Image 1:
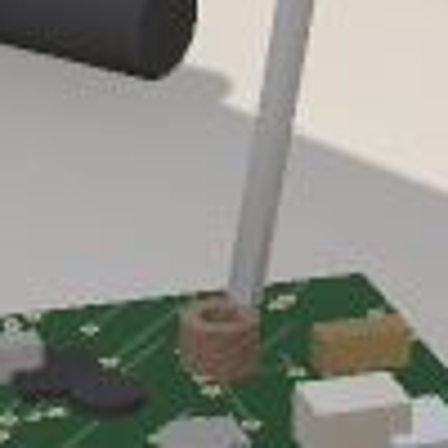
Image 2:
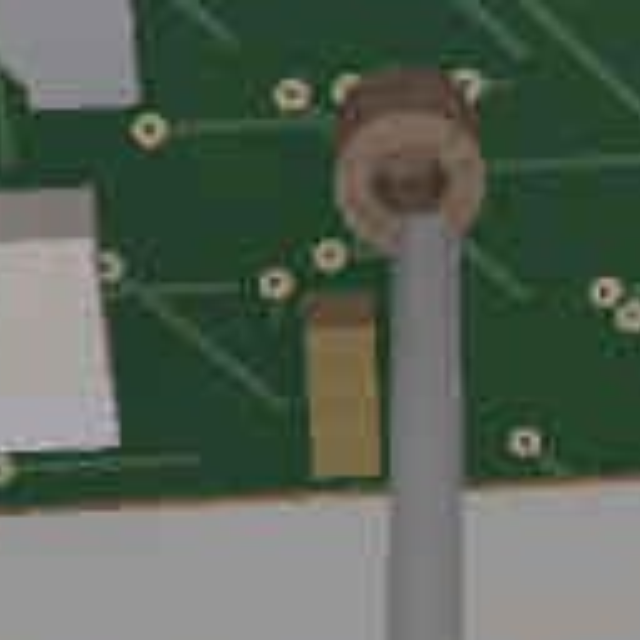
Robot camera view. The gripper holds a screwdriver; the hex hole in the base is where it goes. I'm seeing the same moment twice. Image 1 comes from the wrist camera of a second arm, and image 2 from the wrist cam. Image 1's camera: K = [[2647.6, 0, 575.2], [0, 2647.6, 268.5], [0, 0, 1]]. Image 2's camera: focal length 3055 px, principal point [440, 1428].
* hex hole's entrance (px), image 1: [220, 314]
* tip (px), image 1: [243, 300]
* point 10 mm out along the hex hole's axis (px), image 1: [221, 226]
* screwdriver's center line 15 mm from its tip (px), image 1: [266, 170]
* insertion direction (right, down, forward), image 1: [-0.07, 0.91, 0.40]
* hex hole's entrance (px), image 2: [410, 184]
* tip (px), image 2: [426, 238]
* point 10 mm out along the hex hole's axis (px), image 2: [419, 277]
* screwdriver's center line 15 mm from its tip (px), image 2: [426, 413]
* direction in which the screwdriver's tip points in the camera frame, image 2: [0.00, -0.84, 0.54]
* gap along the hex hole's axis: 0.9 mm
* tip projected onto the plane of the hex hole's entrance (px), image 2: [425, 230]
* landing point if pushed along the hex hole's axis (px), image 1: [243, 308]
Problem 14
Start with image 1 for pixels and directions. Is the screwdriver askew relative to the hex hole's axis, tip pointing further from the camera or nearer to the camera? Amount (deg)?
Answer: 1.1° further
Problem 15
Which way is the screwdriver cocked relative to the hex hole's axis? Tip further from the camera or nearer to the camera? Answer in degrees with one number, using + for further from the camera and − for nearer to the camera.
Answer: 1.1
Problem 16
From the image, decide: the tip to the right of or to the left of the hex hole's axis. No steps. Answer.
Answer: right
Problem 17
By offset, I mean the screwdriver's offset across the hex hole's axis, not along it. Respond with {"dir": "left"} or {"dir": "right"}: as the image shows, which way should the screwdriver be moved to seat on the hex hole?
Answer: {"dir": "left"}
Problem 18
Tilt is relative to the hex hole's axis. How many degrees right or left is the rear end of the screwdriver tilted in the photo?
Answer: 7.9° right.
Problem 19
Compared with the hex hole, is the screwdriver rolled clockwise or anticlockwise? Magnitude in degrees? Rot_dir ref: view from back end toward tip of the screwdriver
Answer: 0.2° anticlockwise
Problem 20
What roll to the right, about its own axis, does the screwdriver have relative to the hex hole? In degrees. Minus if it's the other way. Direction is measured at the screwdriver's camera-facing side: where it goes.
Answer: 0.2
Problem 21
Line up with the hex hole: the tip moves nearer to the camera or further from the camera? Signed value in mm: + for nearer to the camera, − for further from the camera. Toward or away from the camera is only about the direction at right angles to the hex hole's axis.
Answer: 1.6
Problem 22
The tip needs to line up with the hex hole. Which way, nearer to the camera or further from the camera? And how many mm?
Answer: 1.6 mm nearer
